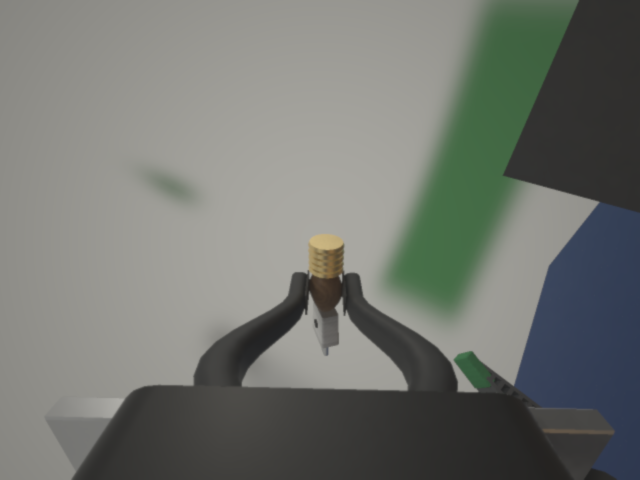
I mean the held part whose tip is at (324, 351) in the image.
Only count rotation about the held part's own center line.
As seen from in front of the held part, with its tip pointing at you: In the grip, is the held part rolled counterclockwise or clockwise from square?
clockwise
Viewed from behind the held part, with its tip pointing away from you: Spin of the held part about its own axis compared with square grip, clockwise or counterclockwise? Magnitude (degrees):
18.4 deg counterclockwise
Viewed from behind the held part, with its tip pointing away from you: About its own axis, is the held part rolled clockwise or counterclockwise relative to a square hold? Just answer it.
counterclockwise
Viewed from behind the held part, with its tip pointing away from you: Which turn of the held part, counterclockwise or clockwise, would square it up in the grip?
clockwise
